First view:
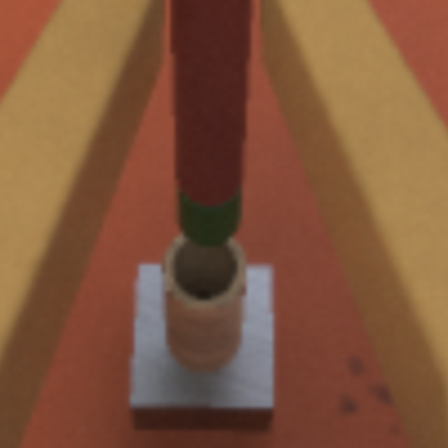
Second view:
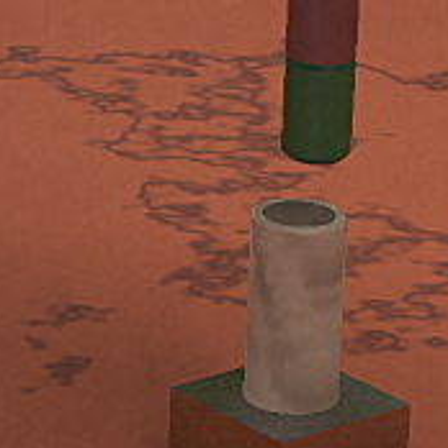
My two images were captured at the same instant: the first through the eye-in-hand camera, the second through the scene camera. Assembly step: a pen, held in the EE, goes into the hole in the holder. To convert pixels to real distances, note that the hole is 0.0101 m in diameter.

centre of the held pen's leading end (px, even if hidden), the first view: (209, 219)
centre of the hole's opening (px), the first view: (204, 267)
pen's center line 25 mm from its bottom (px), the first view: (209, 136)
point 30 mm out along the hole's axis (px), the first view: (206, 174)
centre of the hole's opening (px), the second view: (299, 213)
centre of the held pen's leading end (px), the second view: (315, 155)
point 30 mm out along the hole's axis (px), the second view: (309, 3)
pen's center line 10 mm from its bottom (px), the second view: (319, 85)
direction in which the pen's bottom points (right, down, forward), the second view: [-0.08, 0.89, 0.45]
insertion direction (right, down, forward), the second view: [-0.08, 0.89, 0.45]
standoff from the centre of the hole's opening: 9.5 mm
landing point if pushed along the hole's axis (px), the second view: (312, 221)
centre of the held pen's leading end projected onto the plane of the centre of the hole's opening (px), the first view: (208, 246)
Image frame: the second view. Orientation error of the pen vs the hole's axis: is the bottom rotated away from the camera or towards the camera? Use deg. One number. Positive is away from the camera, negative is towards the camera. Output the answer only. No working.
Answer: 0
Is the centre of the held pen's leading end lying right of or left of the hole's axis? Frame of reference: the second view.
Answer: right
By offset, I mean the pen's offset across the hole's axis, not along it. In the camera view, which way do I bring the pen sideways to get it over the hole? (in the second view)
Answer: To the left
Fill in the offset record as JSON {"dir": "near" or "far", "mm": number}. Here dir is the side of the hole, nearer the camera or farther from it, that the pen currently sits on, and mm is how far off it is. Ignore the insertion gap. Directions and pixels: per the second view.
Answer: {"dir": "near", "mm": 2.8}
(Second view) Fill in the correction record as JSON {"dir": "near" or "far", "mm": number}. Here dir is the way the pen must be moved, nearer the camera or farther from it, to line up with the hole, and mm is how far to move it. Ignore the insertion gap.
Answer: {"dir": "far", "mm": 2.8}
